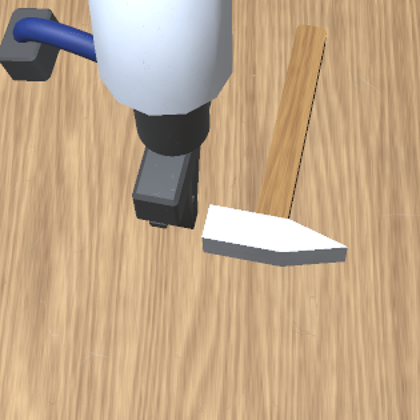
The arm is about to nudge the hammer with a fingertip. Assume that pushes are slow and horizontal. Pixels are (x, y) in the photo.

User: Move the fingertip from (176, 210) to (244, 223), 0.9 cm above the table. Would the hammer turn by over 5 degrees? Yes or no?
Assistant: No

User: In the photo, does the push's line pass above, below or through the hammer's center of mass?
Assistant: Through it

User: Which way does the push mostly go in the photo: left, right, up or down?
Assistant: right
